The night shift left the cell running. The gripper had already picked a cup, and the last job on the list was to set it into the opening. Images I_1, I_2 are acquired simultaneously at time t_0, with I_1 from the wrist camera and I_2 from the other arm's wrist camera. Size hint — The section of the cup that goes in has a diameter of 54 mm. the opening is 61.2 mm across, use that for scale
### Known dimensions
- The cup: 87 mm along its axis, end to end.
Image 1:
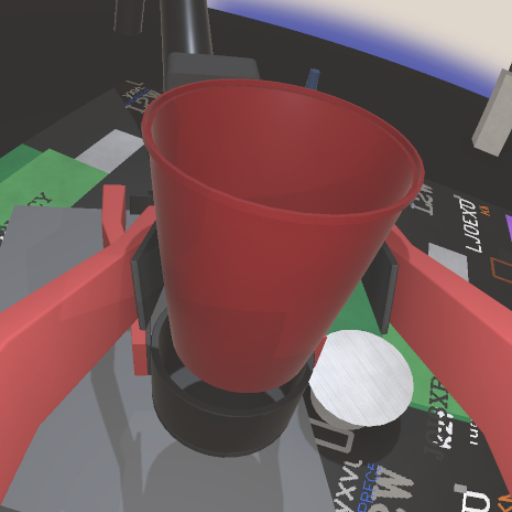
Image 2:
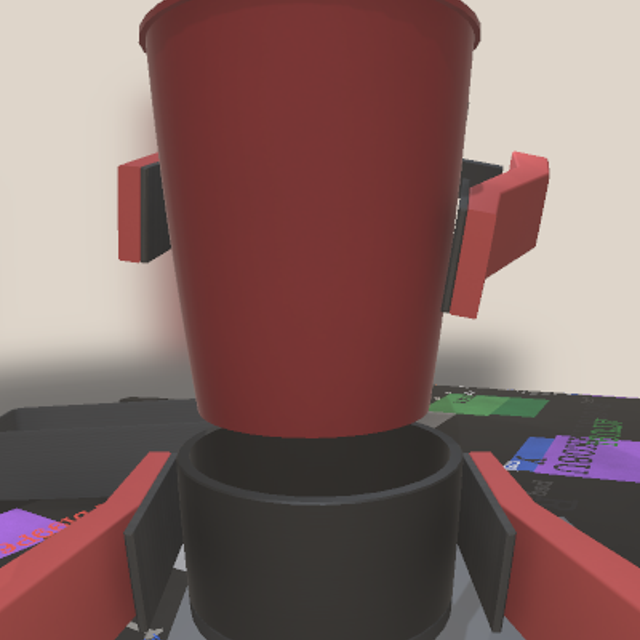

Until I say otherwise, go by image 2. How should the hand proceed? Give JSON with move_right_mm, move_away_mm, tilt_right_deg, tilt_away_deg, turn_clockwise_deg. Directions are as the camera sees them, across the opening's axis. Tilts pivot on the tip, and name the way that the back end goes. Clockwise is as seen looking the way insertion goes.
{"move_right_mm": 1.3, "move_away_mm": -2.2, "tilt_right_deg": 0, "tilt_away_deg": 0, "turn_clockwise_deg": 0}
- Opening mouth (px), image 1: [234, 344]
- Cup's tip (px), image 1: [241, 333]
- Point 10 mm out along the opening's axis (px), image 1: [237, 329]
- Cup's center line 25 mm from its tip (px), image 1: [251, 289]
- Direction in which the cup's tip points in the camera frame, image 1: [-0.16, 0.84, 0.52]
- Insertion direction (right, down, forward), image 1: [-0.16, 0.84, 0.52]
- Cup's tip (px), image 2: [313, 404]
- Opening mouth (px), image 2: [319, 447]
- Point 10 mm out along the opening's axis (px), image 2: [319, 405]
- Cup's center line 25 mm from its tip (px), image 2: [312, 297]
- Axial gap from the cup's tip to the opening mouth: 10 mm
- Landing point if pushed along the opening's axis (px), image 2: [314, 444]
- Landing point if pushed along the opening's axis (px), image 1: [238, 348]
